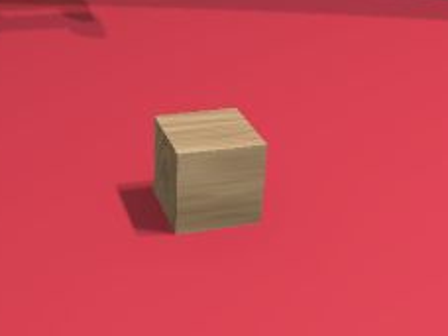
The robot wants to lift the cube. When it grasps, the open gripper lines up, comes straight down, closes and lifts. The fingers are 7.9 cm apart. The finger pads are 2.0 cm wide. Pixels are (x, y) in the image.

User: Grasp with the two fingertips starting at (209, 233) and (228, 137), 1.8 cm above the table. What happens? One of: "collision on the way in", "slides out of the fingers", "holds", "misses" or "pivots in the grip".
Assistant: holds
